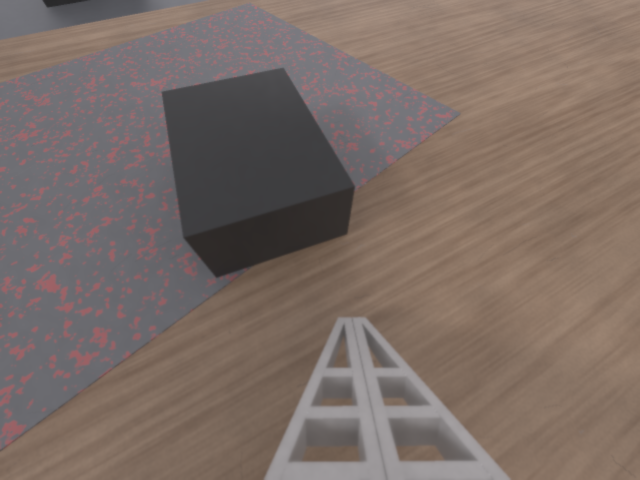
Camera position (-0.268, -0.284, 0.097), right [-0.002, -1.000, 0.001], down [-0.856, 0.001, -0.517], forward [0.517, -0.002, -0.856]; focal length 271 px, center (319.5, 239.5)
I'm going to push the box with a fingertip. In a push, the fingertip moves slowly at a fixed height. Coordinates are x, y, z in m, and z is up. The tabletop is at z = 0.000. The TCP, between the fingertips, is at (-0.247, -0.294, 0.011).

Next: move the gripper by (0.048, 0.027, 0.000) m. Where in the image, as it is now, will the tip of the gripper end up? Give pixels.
(277, 202)

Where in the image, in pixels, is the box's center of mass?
(253, 162)

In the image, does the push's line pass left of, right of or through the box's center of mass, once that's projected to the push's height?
Through it

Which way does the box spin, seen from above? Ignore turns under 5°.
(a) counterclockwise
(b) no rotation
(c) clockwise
b

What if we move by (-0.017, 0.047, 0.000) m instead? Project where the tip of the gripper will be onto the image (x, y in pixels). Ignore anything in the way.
(185, 385)

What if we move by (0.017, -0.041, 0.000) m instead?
(467, 271)

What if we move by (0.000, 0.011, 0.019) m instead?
(315, 302)

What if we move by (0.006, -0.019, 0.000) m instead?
(410, 305)

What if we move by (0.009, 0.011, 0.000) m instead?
(316, 295)
